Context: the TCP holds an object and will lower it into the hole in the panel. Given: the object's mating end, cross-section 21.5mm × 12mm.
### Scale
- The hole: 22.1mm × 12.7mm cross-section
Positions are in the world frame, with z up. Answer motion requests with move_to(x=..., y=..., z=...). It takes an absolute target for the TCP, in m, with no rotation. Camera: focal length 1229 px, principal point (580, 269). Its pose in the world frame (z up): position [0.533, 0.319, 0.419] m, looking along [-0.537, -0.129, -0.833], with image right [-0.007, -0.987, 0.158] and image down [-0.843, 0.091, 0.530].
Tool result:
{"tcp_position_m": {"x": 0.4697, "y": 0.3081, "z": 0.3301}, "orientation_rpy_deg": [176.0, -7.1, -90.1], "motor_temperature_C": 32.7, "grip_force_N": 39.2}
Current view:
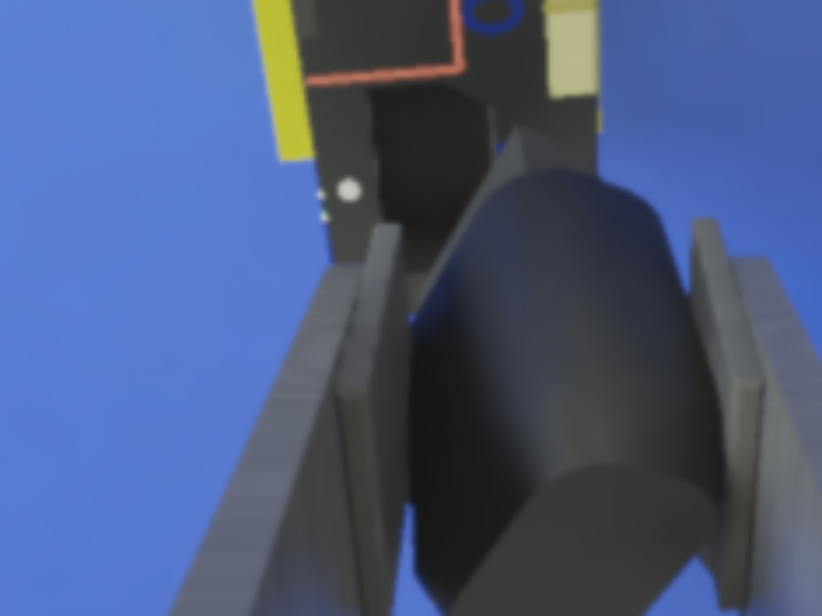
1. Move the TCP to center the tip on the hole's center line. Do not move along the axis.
move_to(x=0.4696, y=0.3154, z=0.3301)
